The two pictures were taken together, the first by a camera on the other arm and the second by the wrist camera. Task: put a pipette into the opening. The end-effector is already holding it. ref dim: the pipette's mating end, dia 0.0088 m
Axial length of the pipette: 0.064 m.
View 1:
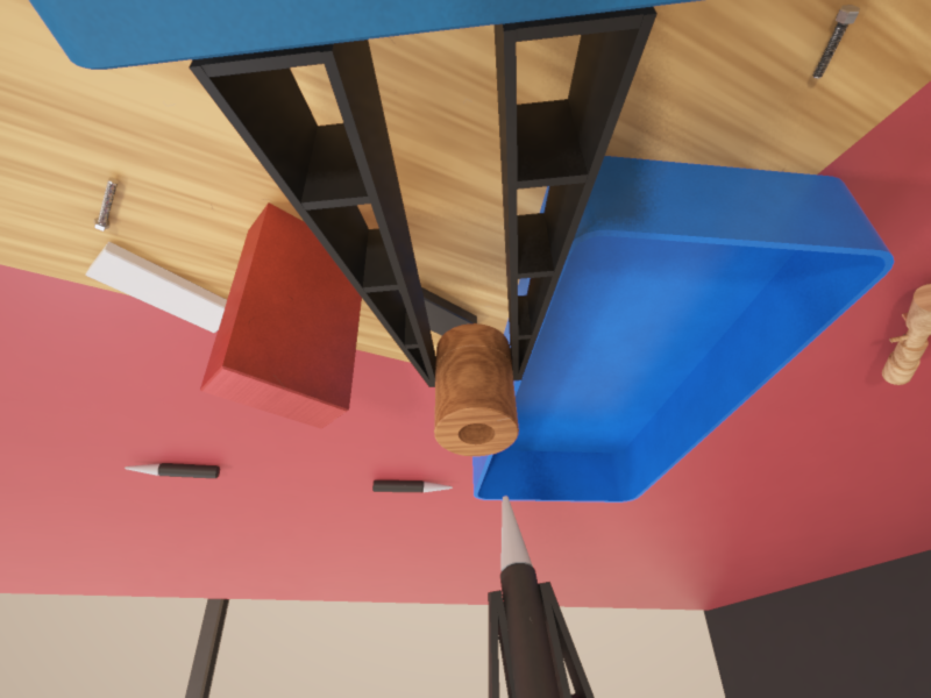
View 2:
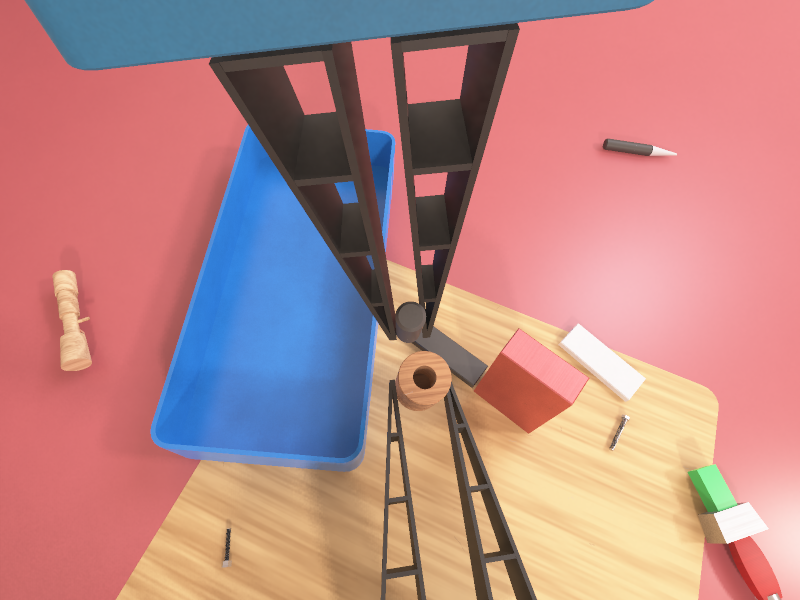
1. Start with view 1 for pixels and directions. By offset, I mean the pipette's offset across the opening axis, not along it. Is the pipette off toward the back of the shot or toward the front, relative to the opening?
Toward the back

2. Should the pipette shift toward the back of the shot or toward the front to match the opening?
Toward the front

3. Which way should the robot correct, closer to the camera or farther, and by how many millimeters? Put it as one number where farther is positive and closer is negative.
-16.9 mm

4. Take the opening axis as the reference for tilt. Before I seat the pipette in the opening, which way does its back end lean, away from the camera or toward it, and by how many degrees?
Toward the camera, by 7.7 degrees.

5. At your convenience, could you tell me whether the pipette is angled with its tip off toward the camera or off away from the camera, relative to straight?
Away

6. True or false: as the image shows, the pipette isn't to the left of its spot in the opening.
True

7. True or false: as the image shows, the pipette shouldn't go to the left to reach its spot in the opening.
False

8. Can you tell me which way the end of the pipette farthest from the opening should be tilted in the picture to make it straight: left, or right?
Left

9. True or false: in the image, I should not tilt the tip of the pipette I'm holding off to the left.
True

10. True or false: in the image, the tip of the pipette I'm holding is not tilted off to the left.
False
